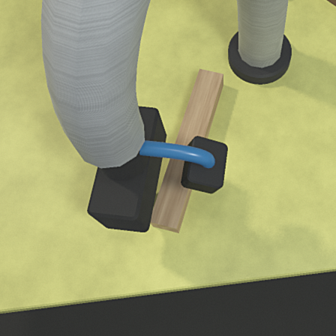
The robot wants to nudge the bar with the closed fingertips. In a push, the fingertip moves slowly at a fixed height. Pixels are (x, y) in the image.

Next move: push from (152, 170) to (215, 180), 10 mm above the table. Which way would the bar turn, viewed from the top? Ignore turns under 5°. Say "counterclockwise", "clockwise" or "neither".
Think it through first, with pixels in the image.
In the image, it goes mostly right.
The center of mass is at (189, 147).
The push's line passes below the center of mass.
Pushing right, below the center of mass, turns it counterclockwise.
Answer: counterclockwise
